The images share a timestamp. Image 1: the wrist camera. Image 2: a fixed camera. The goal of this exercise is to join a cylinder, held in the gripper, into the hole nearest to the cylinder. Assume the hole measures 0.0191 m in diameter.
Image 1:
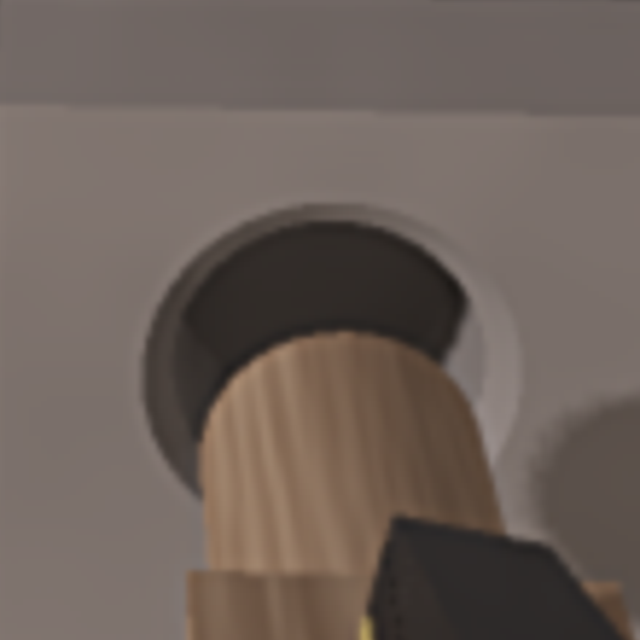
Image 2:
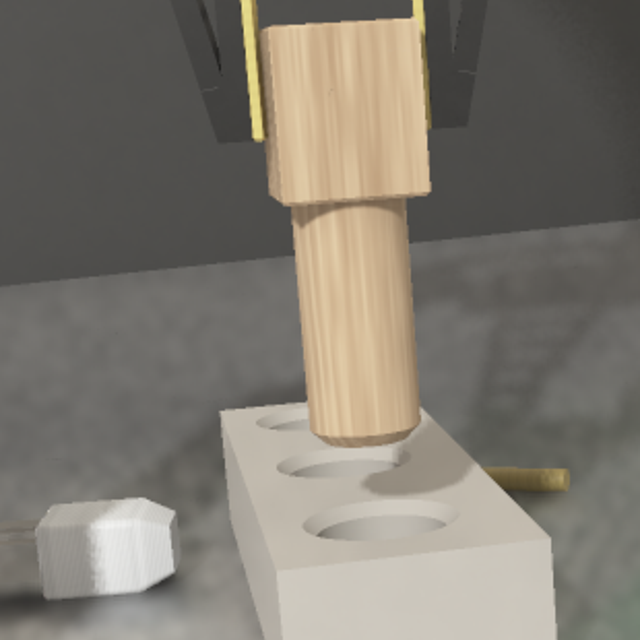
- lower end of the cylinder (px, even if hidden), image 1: (339, 446)
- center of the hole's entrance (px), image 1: (330, 377)
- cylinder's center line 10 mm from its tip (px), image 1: (352, 525)
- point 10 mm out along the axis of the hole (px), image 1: (342, 448)
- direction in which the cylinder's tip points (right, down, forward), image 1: [0.08, -0.34, 0.94]
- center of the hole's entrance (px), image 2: (381, 519)
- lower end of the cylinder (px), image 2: (366, 438)
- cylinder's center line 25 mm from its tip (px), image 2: (353, 264)
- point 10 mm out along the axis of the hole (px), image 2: (375, 452)
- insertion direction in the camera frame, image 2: [0.07, 0.97, 0.22]
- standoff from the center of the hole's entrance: 12.2 mm
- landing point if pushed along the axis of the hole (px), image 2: (373, 520)
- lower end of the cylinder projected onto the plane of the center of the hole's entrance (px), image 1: (324, 359)
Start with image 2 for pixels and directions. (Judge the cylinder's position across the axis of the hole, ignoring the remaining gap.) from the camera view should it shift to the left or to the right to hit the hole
to the right
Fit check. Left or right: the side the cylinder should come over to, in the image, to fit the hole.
Right
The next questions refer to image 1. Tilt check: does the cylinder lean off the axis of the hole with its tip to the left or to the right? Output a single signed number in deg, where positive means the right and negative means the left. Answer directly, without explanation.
0
